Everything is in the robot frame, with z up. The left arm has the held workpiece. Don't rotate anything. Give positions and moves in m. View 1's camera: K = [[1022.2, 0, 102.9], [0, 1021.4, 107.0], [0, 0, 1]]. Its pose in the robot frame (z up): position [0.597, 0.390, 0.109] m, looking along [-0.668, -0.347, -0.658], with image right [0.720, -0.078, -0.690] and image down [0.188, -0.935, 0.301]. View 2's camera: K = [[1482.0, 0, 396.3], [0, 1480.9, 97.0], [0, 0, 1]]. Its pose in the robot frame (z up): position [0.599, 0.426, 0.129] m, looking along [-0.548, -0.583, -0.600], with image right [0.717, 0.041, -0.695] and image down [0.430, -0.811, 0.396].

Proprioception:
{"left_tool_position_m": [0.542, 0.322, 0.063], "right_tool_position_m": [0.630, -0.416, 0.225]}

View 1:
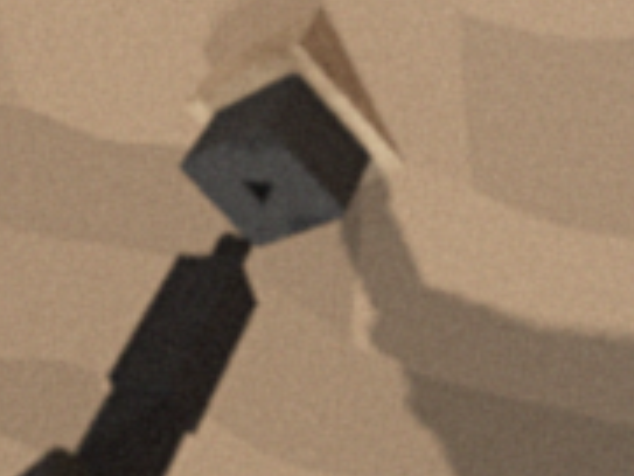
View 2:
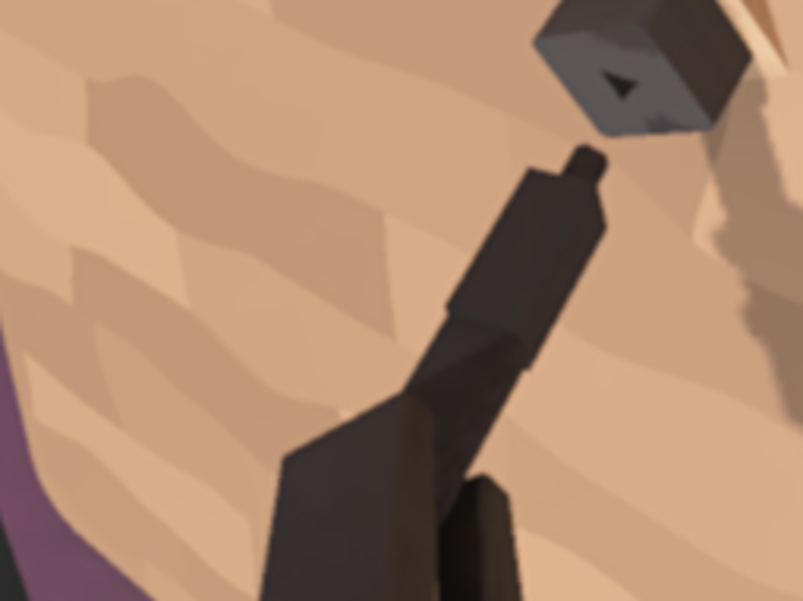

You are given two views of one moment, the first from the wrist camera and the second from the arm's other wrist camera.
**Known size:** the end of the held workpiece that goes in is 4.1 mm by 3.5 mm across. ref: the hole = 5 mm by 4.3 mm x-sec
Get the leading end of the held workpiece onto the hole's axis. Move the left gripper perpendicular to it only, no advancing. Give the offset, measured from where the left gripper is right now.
[-0.003, -0.003, 0.000]

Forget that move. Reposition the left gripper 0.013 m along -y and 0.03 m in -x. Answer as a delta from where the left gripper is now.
[-0.030, -0.013, 0.000]
